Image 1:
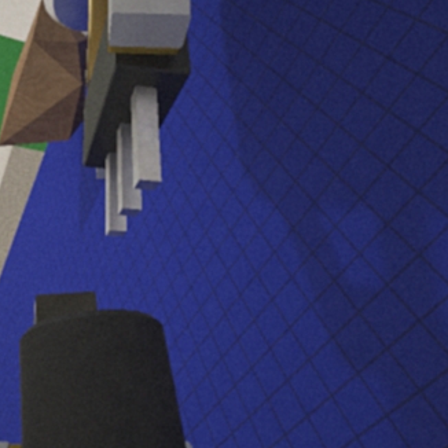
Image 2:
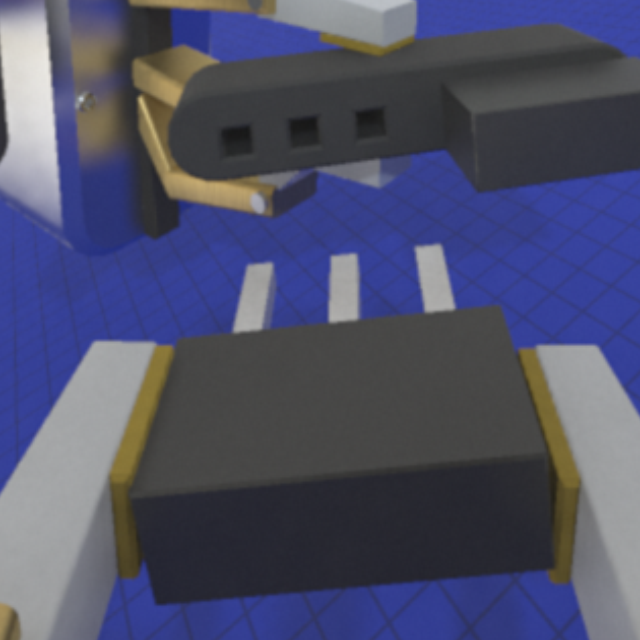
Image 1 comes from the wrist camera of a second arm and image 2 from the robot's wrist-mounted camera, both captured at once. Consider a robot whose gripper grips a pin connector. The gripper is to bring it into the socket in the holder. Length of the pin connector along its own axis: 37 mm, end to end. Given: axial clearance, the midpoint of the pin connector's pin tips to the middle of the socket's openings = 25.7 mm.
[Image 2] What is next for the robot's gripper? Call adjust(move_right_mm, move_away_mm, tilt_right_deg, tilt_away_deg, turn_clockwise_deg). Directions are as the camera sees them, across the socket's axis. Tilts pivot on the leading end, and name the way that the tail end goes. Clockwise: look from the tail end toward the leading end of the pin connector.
adjust(-2.1, -11.1, 8, -6, 2)

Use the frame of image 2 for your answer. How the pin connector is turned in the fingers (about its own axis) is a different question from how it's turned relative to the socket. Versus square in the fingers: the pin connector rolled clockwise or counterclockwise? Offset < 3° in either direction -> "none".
Counterclockwise

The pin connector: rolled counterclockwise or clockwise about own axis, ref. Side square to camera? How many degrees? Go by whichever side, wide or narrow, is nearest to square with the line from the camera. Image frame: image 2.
7° counterclockwise
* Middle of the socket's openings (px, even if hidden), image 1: (88, 358)
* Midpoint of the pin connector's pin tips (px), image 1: (129, 212)
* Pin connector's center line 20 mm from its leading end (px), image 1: (127, 121)
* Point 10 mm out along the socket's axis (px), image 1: (81, 292)
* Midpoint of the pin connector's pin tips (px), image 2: (345, 266)
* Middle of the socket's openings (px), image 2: (304, 134)
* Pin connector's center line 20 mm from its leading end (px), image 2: (344, 379)
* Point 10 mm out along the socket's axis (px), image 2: (308, 154)
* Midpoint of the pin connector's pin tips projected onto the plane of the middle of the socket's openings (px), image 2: (328, 190)
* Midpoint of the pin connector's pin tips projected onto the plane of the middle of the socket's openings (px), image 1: (155, 357)
